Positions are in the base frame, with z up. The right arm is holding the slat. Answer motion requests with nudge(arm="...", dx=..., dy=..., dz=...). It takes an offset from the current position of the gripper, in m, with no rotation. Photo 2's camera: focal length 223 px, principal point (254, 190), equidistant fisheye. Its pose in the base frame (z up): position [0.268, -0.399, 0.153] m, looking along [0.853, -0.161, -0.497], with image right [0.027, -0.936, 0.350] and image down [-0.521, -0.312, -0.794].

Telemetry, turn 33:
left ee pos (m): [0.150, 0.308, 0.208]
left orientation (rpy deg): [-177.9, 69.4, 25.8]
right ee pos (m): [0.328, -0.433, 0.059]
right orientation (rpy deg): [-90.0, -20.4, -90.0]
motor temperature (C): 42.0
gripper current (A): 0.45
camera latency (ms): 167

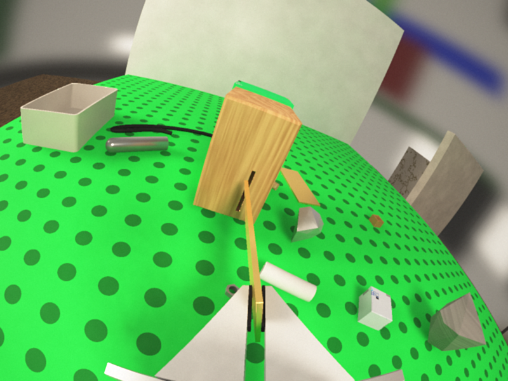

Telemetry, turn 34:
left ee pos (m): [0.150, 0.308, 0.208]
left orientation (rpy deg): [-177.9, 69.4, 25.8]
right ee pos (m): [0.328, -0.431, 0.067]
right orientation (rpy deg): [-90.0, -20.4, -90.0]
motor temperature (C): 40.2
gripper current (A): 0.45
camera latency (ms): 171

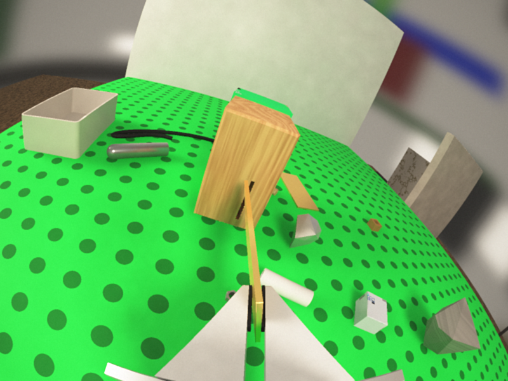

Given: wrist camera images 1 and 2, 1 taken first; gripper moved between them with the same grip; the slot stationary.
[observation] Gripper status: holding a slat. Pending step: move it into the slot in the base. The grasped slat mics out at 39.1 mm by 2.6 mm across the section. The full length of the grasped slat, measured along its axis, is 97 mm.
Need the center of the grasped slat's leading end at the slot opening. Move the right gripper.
nudge(arm="right", dx=0.011, dy=0.000, dz=-0.006)
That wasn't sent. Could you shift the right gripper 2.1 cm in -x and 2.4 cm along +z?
nudge(arm="right", dx=-0.021, dy=0.000, dz=0.024)
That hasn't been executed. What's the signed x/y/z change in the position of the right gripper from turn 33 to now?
[0.000, 0.002, 0.008]
